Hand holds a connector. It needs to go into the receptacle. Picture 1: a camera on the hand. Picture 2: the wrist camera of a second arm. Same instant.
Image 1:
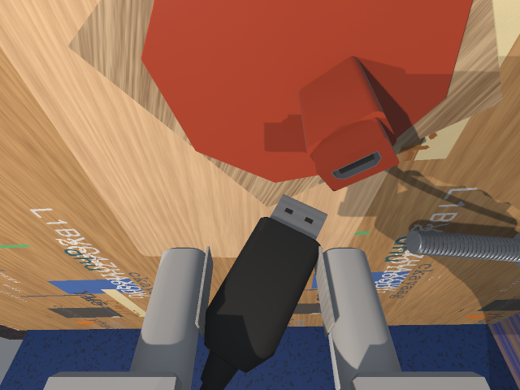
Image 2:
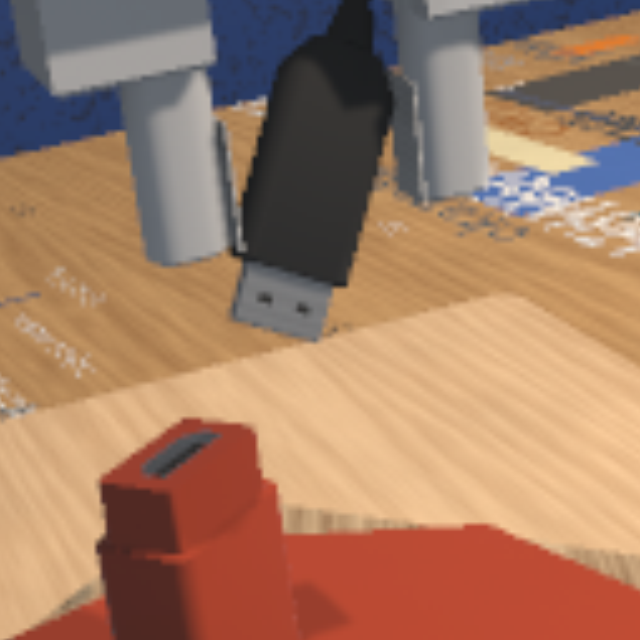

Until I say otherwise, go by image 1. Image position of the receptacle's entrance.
[357, 167]
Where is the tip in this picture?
[304, 206]
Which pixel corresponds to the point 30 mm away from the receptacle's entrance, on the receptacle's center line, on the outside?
[383, 252]
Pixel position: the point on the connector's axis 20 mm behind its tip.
[272, 267]
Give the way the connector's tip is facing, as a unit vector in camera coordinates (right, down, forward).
[0.49, -0.79, 0.38]
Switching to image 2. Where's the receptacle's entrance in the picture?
[178, 453]
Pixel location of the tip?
[271, 330]
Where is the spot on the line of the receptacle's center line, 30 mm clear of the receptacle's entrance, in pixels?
[145, 260]
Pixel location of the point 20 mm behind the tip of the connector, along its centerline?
[306, 201]
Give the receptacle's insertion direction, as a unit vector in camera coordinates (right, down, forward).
[0.10, 0.93, 0.35]
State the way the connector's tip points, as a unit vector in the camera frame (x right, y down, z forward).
[-0.25, 0.97, -0.05]
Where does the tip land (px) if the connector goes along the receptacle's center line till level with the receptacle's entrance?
[283, 416]
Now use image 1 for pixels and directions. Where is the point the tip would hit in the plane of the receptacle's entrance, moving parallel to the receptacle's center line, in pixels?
[300, 172]
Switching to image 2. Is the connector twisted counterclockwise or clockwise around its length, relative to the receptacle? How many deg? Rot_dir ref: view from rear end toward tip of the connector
38° clockwise
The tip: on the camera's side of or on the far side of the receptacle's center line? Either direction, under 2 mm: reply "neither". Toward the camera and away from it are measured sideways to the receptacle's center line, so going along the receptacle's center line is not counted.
Far side
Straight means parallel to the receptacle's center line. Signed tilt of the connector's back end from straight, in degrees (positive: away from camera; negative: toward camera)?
+21°
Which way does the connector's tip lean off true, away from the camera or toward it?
Toward
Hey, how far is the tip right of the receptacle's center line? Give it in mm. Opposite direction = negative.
16
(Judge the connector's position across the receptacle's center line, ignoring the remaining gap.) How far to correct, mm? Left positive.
16 mm
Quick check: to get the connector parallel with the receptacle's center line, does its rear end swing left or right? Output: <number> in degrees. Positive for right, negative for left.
-24
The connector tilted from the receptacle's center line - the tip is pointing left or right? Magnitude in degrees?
24° left
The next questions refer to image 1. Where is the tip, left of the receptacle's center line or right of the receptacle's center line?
Left
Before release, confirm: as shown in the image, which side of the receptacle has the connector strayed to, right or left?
Left
